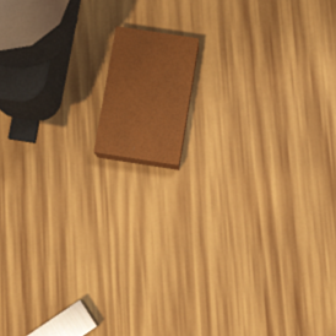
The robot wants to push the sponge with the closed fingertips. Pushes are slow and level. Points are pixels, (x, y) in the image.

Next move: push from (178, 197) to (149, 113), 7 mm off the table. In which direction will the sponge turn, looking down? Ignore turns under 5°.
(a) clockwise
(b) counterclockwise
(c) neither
c
